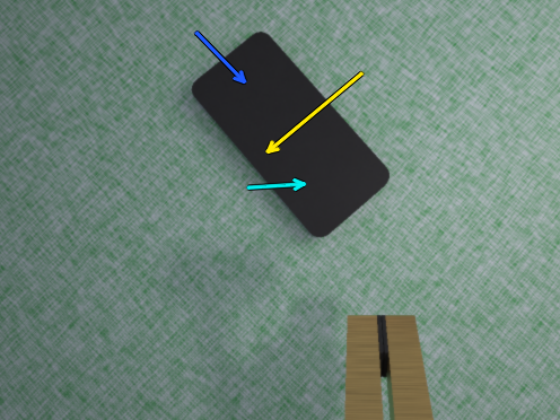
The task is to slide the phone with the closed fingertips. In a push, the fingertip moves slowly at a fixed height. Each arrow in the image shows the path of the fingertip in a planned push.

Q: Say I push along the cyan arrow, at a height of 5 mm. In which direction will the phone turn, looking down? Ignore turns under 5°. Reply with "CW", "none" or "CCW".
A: CCW
